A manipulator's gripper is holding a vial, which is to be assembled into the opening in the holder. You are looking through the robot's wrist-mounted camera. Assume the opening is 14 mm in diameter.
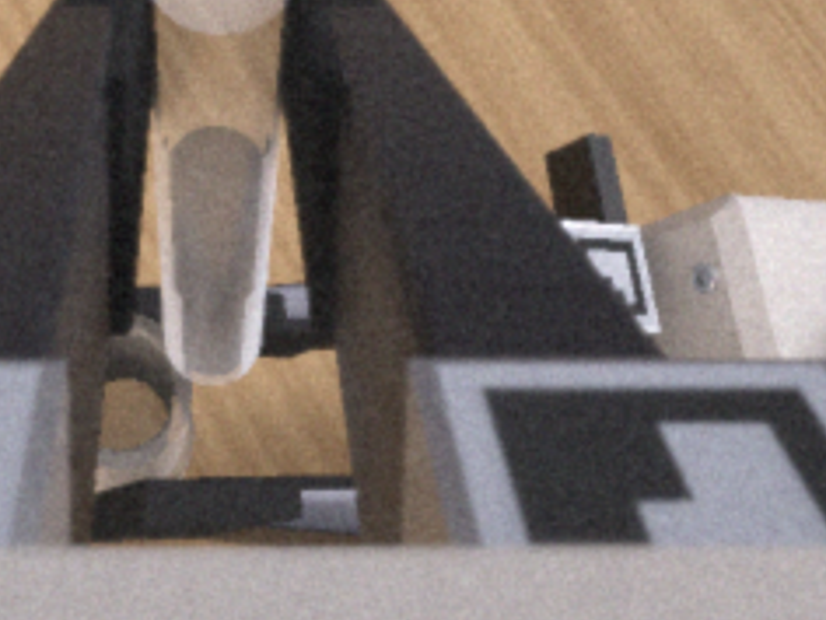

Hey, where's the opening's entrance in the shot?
(120, 388)
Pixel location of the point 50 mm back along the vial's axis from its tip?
(215, 167)
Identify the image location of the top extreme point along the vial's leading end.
(212, 294)
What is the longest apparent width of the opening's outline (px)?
118 px
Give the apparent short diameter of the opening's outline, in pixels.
108 px
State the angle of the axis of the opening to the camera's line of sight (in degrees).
8°
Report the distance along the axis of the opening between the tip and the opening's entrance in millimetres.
Hard to tell when looking along the axis: about 0 to 16 mm. A look from the side would settle it.
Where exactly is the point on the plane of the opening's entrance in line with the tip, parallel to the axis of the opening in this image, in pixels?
(211, 343)
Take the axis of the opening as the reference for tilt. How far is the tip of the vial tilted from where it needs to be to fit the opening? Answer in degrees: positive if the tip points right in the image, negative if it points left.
+2°
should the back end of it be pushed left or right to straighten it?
right
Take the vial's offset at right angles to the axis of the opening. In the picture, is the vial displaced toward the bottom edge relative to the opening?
No
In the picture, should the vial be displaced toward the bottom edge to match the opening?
Yes
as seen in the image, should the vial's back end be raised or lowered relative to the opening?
it should be lowered.
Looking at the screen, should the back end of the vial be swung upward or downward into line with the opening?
downward
